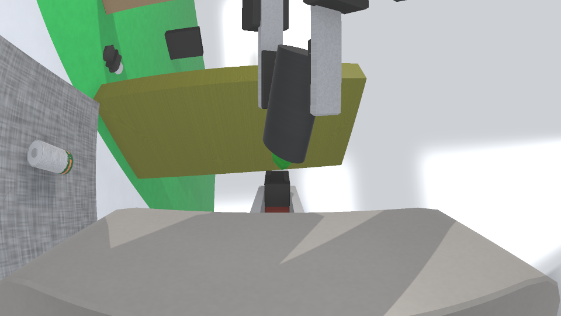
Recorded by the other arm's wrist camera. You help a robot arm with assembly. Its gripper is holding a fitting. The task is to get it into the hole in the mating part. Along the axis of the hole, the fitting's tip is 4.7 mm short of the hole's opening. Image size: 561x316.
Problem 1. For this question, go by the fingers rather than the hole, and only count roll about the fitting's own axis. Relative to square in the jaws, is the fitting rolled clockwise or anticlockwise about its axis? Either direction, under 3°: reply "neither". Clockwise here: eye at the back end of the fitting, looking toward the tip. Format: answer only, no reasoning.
neither

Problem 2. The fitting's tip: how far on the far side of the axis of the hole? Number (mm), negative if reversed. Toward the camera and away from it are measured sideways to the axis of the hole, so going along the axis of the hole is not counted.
+5

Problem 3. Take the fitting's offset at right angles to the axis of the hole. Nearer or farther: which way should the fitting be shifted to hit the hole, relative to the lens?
Nearer

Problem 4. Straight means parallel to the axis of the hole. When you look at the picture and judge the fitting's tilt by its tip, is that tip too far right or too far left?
The tip is too far left.

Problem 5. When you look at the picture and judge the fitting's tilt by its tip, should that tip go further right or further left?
The tip should go further right.

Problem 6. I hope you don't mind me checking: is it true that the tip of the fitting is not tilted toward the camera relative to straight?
Yes

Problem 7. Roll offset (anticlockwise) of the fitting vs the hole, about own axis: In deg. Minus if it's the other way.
+31.4

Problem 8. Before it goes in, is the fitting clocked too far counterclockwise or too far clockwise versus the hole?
counterclockwise
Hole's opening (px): x=277, y=176
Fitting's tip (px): x=279, y=165
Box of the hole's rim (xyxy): [270, 171, 284, 182]
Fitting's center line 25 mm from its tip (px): x=288, y=121
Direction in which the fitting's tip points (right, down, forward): [-0.17, 0.86, 0.49]
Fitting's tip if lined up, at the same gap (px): x=277, y=168
